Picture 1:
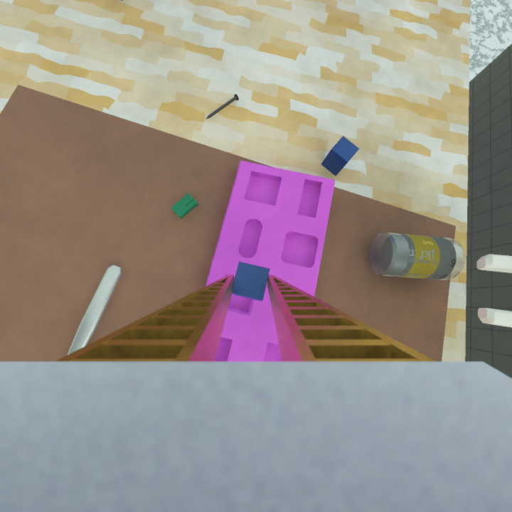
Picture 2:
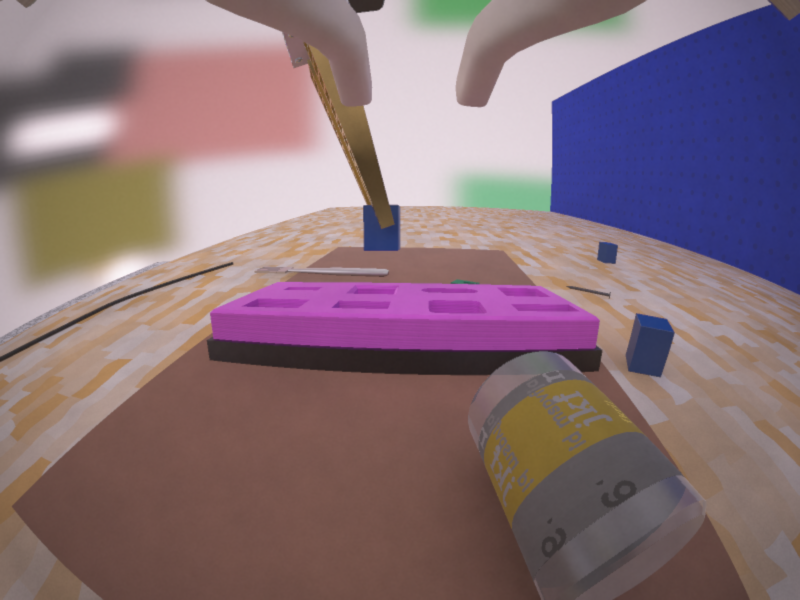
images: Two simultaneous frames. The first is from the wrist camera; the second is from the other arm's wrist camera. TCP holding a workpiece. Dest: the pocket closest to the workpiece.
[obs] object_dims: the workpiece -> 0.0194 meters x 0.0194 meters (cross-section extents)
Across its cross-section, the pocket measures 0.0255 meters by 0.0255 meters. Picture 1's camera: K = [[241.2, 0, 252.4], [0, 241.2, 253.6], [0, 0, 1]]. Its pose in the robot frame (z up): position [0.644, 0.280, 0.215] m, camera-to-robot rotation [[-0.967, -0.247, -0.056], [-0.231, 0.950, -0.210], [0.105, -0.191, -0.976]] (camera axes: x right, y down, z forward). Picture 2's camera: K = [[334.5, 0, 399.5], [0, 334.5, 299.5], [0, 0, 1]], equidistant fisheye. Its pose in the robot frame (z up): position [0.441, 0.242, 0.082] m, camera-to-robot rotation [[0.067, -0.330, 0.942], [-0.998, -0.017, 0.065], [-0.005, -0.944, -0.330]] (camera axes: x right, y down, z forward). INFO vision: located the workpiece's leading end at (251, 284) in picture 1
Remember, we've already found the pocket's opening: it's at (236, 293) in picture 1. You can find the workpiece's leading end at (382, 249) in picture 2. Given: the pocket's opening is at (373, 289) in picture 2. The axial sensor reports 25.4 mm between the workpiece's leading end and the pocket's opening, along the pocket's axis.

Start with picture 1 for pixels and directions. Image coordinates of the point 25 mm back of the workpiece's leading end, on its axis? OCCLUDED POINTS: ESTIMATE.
(250, 280)

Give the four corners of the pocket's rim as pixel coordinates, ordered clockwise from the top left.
(225, 274), (256, 281), (248, 312), (217, 305)

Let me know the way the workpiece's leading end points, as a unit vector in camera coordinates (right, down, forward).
[0.01, 0.22, 0.98]

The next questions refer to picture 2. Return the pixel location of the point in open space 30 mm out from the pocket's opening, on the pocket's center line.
(373, 241)

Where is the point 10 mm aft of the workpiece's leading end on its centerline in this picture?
(382, 232)

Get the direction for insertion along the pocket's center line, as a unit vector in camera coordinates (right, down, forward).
[0.00, 0.98, 0.21]

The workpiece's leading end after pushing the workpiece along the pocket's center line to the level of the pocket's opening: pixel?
(383, 292)

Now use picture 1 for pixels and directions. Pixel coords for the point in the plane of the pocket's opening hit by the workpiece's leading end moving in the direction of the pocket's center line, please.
(251, 287)

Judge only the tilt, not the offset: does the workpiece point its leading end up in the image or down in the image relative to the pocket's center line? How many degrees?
0°

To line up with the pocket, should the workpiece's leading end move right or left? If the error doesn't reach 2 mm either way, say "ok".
left

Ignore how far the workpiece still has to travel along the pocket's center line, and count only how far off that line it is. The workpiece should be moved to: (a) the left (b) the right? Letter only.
a

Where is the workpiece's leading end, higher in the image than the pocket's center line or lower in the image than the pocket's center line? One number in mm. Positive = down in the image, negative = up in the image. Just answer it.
-4.4

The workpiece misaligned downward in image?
No

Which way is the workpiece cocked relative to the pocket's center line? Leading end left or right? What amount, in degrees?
0°

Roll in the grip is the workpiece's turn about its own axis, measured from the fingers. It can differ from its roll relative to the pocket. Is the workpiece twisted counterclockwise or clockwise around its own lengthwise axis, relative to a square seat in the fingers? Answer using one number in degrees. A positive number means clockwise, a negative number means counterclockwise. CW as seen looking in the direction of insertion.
13

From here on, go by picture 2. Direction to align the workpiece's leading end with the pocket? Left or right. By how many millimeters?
left, 5.6 mm

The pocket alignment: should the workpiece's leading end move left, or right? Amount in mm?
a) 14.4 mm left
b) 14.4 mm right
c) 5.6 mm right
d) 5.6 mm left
d

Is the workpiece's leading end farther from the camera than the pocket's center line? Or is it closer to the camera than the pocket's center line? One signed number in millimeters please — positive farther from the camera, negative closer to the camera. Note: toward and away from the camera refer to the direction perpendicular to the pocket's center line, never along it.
-11.6
